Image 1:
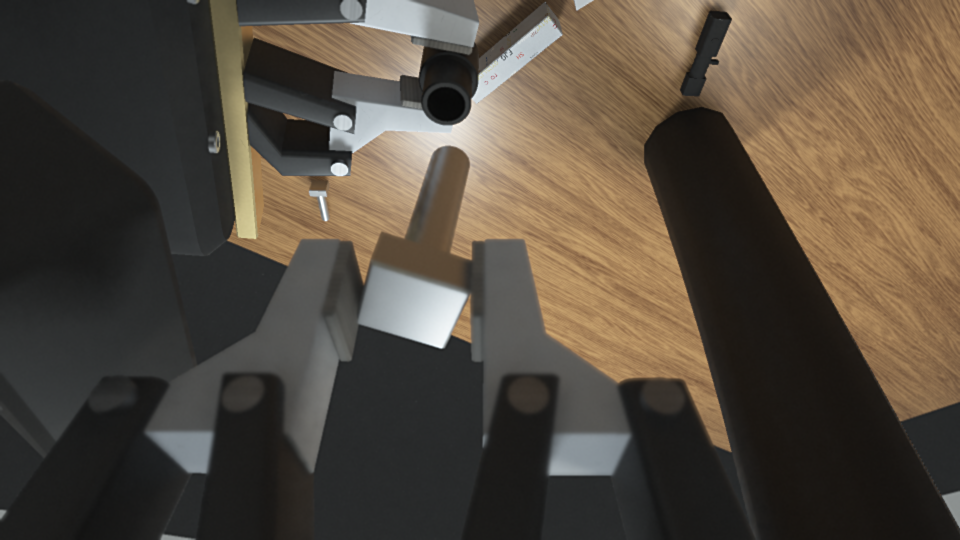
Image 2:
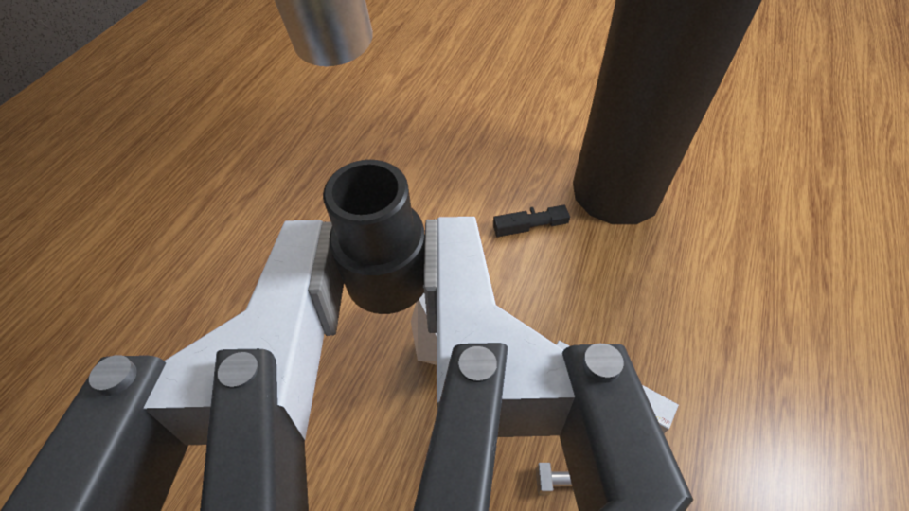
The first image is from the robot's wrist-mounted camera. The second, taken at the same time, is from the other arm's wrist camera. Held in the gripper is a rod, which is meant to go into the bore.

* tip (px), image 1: x=450, y=163
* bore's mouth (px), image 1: x=446, y=104
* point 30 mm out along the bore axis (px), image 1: x=438, y=187
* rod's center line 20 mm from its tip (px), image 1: x=433, y=225
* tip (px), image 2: x=332, y=37
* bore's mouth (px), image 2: x=365, y=188
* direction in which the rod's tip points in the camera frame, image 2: [0.05, 0.44, 0.90]
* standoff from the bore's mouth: 21.4 mm
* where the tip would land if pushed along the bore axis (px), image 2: x=366, y=177
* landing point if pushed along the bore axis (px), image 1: x=454, y=107

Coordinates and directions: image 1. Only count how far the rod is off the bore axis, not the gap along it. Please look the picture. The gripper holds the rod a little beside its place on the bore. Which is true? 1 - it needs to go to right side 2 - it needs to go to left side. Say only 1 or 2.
2

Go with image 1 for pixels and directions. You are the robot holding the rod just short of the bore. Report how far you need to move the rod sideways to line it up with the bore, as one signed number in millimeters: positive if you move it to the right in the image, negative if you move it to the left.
-2.0 mm

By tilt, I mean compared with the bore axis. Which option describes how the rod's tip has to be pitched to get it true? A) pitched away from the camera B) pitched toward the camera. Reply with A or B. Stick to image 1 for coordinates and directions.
B

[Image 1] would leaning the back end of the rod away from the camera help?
yes

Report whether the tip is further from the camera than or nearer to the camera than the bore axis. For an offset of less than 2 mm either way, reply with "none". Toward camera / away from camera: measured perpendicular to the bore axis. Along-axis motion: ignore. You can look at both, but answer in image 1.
none

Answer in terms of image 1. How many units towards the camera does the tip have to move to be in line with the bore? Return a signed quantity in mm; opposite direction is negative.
0.4

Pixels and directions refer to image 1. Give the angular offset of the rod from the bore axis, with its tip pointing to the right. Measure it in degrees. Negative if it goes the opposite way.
6

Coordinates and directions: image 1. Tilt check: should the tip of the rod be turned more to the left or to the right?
left
